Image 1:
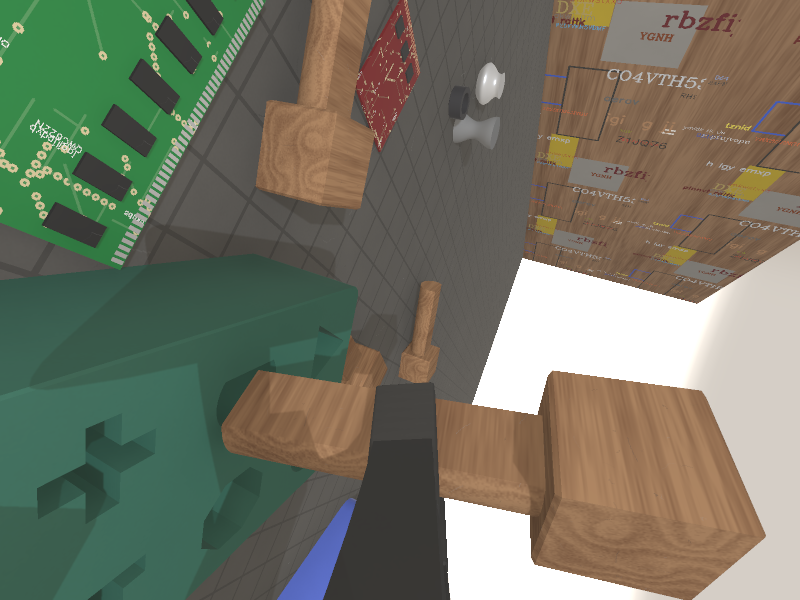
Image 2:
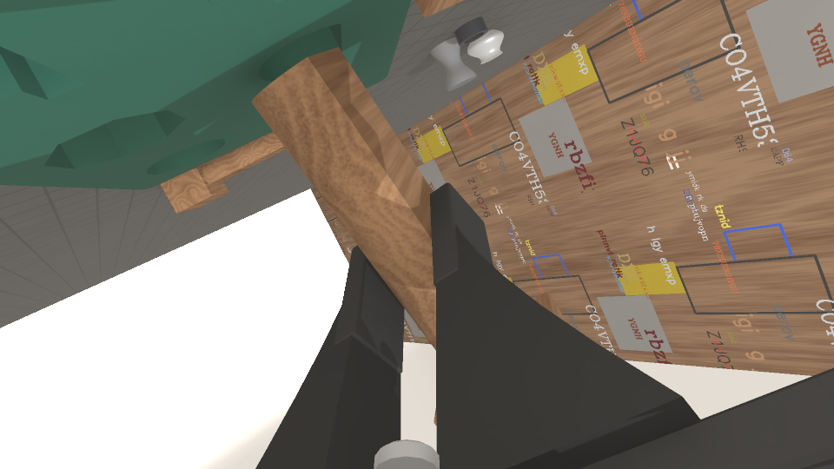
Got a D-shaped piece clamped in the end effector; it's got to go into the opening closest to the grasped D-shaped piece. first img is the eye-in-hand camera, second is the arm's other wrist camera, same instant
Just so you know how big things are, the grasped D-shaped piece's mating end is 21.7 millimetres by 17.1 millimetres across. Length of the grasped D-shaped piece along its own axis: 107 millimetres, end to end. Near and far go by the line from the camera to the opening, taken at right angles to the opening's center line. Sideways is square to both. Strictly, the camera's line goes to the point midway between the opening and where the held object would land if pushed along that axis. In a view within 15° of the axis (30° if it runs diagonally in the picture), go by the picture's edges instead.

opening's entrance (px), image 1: [248, 391]
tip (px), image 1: [247, 410]
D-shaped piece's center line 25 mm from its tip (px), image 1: [336, 426]
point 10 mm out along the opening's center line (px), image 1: [278, 405]
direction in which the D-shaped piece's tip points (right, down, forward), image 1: [-0.97, -0.11, 0.21]
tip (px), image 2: [299, 70]
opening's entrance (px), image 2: [311, 53]
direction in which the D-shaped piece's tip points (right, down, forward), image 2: [-0.54, -0.79, -0.30]
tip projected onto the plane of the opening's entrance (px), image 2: [293, 57]
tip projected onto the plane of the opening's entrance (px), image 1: [240, 406]
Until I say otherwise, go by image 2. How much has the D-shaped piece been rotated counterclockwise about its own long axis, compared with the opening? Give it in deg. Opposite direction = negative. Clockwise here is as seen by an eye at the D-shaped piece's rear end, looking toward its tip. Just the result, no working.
25
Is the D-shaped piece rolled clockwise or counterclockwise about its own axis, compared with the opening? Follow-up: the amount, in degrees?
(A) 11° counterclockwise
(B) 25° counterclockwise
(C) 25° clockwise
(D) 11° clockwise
B
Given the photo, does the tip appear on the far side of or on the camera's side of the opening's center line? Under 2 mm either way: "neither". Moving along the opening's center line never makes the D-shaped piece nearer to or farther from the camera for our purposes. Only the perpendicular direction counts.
camera's side
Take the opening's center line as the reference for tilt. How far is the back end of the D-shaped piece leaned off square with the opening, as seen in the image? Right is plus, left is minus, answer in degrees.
9°
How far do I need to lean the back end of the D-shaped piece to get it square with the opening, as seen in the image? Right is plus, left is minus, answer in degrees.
-9°
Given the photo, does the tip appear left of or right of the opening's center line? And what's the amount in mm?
3.5 mm left
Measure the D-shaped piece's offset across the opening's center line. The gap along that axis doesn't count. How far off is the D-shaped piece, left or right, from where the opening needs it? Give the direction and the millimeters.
3.5 mm left
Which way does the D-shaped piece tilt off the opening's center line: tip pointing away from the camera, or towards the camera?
towards
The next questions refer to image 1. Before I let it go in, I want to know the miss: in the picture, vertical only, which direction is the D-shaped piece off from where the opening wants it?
Down
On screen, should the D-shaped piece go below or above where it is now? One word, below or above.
above
